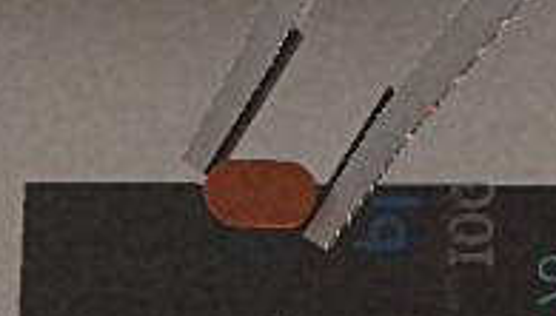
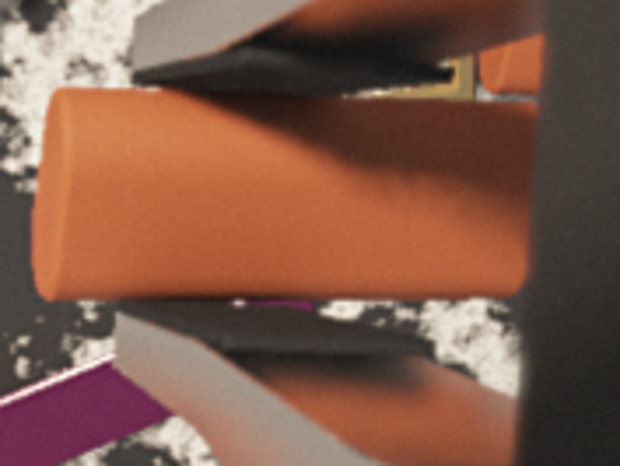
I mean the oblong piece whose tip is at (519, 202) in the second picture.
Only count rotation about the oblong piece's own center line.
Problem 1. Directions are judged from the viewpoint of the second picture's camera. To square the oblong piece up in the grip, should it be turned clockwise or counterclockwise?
Counterclockwise
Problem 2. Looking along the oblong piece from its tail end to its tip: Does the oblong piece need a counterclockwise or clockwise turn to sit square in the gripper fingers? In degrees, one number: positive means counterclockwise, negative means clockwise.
30
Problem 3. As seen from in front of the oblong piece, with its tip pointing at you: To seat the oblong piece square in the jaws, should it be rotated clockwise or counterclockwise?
Clockwise
